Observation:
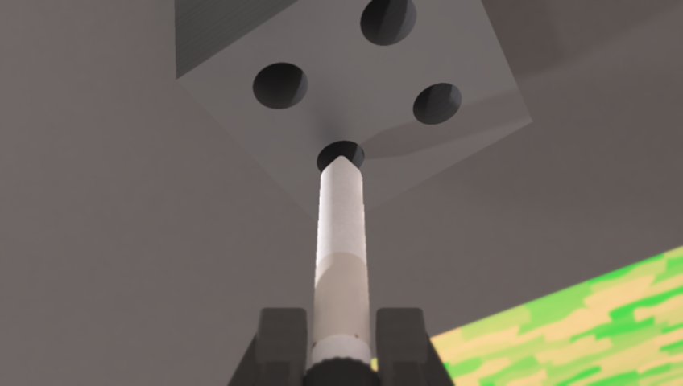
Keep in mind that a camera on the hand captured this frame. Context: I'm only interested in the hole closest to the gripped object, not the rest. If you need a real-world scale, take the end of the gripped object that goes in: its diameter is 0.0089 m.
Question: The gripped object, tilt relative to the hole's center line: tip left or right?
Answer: right
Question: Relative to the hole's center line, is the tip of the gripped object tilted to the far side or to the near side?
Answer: far side
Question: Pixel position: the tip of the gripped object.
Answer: (341, 160)
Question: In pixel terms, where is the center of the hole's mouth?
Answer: (340, 159)
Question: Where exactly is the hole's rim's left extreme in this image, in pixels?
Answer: (317, 166)
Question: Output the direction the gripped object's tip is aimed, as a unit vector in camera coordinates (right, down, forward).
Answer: [0.00, -0.56, 0.83]
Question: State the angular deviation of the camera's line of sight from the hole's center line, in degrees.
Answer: 43
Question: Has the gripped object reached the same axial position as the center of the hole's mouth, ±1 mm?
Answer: yes
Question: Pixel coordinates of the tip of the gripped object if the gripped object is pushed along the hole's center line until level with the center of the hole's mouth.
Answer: (341, 159)
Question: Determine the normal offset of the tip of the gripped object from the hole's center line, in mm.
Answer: 0.2
